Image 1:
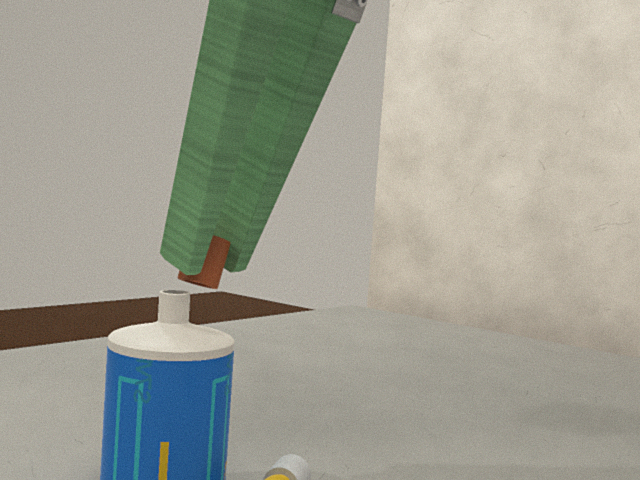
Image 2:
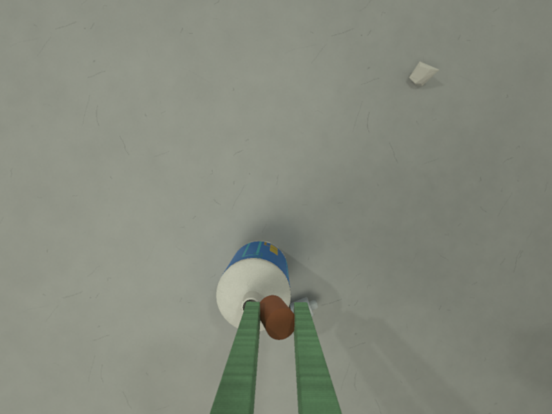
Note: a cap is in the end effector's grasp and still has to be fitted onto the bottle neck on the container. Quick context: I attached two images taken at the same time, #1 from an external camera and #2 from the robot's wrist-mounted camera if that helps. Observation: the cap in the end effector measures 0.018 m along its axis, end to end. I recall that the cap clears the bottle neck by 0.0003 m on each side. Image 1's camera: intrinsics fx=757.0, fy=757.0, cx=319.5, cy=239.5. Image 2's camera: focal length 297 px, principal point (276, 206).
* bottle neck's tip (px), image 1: (175, 292)
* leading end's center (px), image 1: (197, 283)
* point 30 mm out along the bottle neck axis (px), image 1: (179, 210)
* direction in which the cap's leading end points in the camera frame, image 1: [-0.25, 0.95, -0.17]
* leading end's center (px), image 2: (271, 309)
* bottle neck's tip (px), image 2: (250, 307)
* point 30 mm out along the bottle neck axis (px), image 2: (244, 334)
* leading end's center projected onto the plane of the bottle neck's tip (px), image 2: (271, 307)
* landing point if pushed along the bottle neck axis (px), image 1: (197, 290)

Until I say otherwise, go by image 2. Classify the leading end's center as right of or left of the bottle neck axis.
right

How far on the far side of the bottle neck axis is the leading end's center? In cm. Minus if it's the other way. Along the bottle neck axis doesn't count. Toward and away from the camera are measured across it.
-0.17

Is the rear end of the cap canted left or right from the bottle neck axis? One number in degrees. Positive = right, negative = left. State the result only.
+17.1

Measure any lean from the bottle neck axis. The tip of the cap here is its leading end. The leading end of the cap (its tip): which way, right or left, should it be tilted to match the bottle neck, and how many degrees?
Right, 17.1°

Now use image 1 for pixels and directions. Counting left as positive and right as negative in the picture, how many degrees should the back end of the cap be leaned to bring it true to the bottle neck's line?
12.4°

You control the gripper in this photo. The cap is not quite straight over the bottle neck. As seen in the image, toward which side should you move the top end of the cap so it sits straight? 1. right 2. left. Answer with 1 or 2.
2

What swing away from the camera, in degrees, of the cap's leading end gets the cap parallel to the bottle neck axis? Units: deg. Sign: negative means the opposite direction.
+12.0

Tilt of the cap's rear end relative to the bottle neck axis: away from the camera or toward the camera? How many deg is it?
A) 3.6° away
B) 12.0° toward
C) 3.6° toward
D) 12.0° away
D
